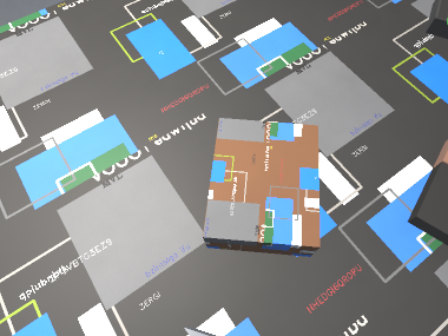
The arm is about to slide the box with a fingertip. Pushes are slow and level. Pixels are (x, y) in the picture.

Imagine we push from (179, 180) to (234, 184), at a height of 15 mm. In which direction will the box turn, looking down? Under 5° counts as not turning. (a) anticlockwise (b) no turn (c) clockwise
b
